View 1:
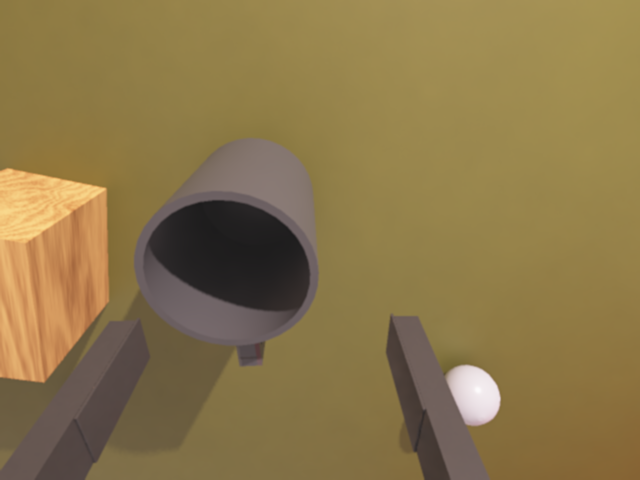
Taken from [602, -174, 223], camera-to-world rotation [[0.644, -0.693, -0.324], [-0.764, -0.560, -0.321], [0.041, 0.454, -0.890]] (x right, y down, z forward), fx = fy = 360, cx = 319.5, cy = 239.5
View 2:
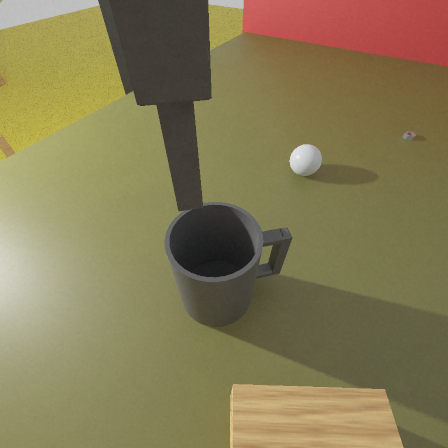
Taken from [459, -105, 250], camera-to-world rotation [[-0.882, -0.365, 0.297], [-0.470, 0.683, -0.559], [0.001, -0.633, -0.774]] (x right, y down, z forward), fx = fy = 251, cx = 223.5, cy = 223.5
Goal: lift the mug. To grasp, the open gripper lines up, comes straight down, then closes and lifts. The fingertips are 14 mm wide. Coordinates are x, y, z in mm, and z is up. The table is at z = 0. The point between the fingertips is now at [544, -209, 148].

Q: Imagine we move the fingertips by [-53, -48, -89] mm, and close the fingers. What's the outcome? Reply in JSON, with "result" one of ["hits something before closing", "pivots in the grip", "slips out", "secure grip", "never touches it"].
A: {"result": "secure grip"}

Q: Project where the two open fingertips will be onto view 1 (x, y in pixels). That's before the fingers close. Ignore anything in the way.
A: [238, 325] and [350, 323]

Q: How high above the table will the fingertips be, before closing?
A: 58 mm

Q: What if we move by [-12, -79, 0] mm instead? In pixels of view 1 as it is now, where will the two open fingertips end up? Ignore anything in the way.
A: [337, 466] and [520, 460]

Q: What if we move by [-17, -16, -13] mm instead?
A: [180, 363] and [377, 359]

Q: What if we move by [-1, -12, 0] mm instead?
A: [185, 360] and [416, 355]

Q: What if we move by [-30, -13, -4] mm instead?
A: [140, 406] and [346, 400]

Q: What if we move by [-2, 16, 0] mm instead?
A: [83, 312] and [339, 308]

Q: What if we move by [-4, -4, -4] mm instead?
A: [157, 341] and [385, 336]

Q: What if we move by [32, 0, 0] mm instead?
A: [212, 255] and [481, 252]
